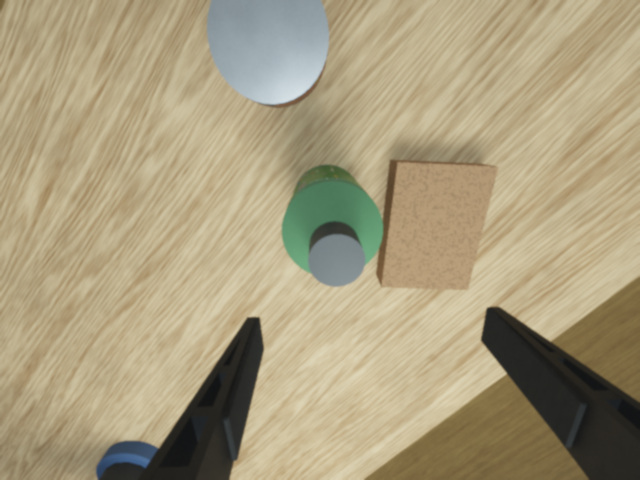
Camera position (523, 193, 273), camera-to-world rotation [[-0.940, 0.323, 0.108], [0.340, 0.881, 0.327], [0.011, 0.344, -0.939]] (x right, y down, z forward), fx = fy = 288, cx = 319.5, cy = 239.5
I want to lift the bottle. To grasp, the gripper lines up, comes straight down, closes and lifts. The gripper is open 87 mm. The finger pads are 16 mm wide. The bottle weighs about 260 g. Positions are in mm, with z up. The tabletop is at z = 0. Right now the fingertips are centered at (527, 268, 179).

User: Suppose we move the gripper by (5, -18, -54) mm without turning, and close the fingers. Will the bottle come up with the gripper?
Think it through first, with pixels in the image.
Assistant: Open fingertips: (258, 246) and (415, 240)
Their height above the table: 125 mm
Way in: clear.
The fingers overlap it by 21 mm from their tips.
Width at the pads: 27 mm
Once gripped, the pads press on it head-on.
Weight: about 260 g
Center of mass: (329, 215), 1 mm horizontally from the middle of where it's gripped
The pads can hold that.
Answer: Yes.

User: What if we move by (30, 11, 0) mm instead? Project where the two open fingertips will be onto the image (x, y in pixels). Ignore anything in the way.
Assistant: (208, 373) and (416, 365)

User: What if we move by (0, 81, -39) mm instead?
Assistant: (327, 394) and (469, 388)

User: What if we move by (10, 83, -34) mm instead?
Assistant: (312, 407) and (456, 401)

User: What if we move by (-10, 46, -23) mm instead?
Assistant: (324, 367) and (491, 360)

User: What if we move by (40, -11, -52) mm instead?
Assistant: (206, 277) and (359, 271)

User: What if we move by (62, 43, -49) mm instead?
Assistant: (213, 364) and (352, 358)

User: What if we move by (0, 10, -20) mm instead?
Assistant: (277, 322) and (462, 314)

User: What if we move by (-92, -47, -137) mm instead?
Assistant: (381, 132) and (496, 126)
